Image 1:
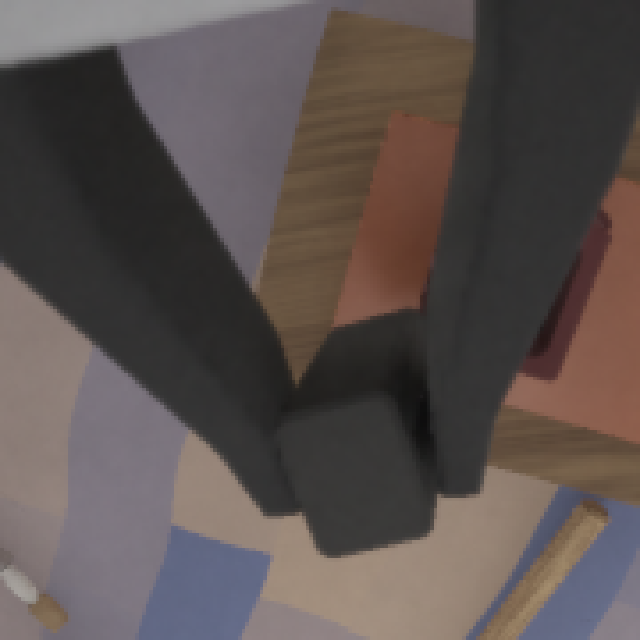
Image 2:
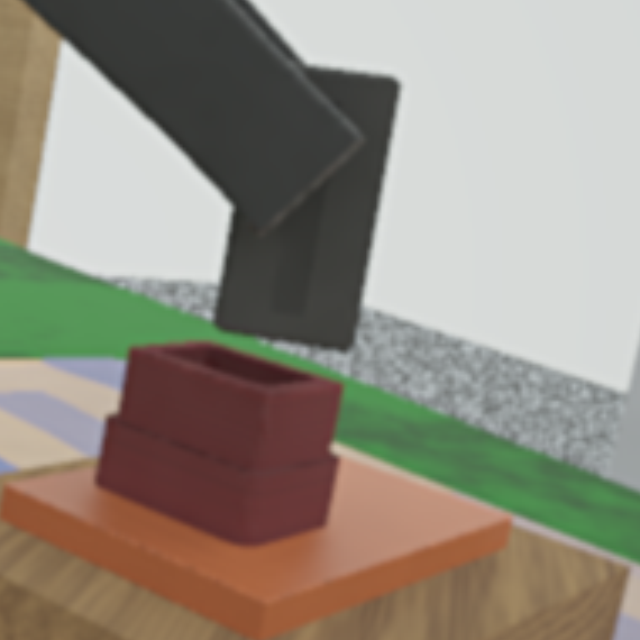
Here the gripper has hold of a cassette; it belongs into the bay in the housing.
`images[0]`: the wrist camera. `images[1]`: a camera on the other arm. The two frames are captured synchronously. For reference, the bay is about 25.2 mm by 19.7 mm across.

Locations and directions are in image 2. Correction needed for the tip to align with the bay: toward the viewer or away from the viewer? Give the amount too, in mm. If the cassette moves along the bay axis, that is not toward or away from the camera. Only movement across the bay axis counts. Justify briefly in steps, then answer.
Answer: Image 2: tip at (283,332), bay at (236,364)
Image 1: tip at (390,374), bay at (515,288)
Let g be the gap along the axis, d the offset away from image 2's camera, and s the offset to the right in image 2
s ≈ 7.0 mm
In image 2 it looks 6.9 mm out along the axis: 0.98 g + 0.2 d = 6.9
In image 1 it looks -25.2 mm across the axis (right is positive): 1.0 d + 0.02 s = -25.2
Solving: g = 12.2 mm, d = -25.3 mm
So: Away, 25.3 mm
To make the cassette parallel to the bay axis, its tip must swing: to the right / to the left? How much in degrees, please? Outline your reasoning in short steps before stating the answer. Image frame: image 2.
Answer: Tip at (283,332)
30 mm back along its center line: (312,157)
If it were straight, that would be at (317,157)
The difference has a component of 4.5 px to the left
At about 6.16 px/mm, that's 4.5 / 6.16 = 0.7 mm
Its back end leans asin(0.7 / 30) = 1° that way, so its tip points to the right
So: Left, 1 degree
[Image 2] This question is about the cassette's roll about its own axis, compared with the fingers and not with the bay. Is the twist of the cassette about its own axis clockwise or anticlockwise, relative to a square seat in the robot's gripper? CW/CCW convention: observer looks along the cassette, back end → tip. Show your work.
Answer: Across its tip, its midline runs from (219,321) to (347,343)
Square in the fingers, that would run from (221,319) to (346,345)
So it's rolled about 11° anticlockwise
So: Anticlockwise
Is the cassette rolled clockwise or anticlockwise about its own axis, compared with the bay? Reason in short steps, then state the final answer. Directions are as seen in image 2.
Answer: Across its tip, its midline runs from (219,321) to (347,343)
Matched to the bay, that would run from (230,316) to (338,349)
So it's rolled about 31° anticlockwise
So: Anticlockwise
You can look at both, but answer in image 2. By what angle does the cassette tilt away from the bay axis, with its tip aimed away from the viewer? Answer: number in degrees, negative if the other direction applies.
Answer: +3
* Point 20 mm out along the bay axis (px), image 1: (521,317)
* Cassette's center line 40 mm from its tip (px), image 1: (357,466)
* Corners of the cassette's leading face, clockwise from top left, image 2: (222,312), (346,333), (348,354), (216,331)
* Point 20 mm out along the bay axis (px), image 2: (256,261)
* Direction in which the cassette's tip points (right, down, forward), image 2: [-0.12, 0.97, 0.20]
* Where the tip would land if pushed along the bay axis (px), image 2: (269,401)
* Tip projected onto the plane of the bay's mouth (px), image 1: (394,353)
